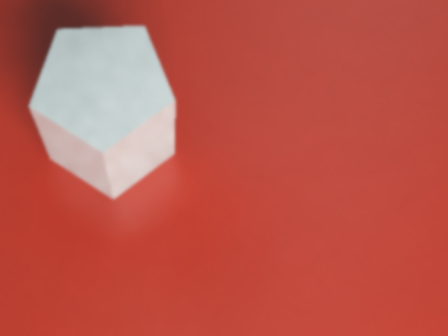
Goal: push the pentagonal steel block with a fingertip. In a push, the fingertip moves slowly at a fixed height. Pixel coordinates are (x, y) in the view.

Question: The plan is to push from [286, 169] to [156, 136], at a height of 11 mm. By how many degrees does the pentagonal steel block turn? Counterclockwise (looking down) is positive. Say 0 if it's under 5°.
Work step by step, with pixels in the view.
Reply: In the view, it goes mostly left.
The center of mass is at [107, 111]. Projected to the push's height, it's at [109, 123].
The push's line passes through the center of mass.
Pushing left, through the center of mass, slides it with almost no turn.
Answer: 0
